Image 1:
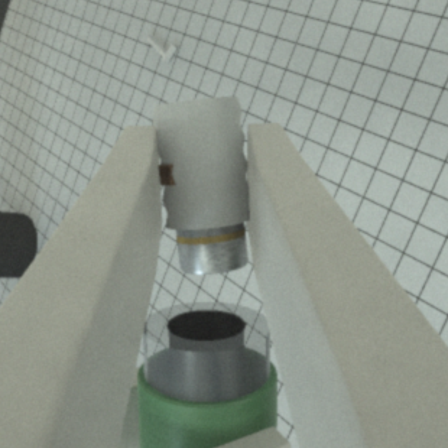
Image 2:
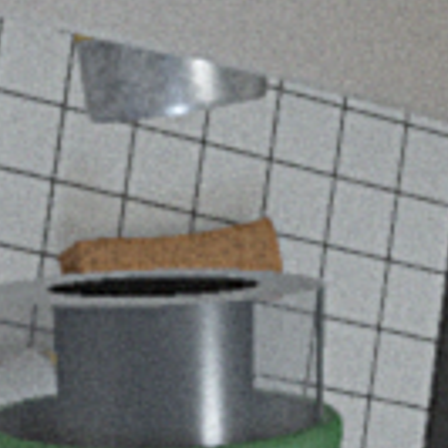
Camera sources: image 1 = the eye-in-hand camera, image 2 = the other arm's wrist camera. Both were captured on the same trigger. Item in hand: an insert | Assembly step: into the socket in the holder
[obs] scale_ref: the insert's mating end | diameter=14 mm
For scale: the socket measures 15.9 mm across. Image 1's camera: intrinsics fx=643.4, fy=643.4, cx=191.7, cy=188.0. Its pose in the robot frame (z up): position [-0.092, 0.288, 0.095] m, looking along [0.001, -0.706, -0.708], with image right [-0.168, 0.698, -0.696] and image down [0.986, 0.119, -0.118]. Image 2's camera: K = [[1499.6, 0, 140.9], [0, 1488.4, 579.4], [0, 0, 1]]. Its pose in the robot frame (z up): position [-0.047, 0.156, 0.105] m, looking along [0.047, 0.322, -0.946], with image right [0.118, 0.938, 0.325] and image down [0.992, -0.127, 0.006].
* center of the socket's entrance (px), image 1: [206, 324]
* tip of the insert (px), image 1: [214, 266]
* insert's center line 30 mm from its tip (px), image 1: [197, 119]
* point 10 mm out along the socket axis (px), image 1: [205, 278]
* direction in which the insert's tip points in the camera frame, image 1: [0.11, 0.99, 0.09]
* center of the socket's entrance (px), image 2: [153, 285]
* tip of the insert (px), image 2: [178, 109]
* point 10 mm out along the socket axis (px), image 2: [149, 153]
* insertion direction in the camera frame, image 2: [0.03, 0.96, 0.29]
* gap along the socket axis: 13.2 mm
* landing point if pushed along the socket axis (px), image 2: [182, 283]
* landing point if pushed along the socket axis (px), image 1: [215, 327]
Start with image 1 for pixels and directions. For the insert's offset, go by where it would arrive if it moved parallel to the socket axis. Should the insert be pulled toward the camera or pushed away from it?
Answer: pushed
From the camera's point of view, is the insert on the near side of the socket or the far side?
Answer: The near side.
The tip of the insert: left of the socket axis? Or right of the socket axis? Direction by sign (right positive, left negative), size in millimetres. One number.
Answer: +1.9
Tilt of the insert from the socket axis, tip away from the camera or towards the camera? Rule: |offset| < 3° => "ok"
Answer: towards
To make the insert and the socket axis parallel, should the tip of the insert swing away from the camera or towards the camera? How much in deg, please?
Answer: away, 5°
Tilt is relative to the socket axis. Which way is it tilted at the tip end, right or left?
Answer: right
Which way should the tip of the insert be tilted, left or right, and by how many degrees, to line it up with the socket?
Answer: Left, 6 degrees
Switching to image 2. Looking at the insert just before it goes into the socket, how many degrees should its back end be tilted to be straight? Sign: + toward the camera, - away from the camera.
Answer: -3°
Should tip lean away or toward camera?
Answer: toward
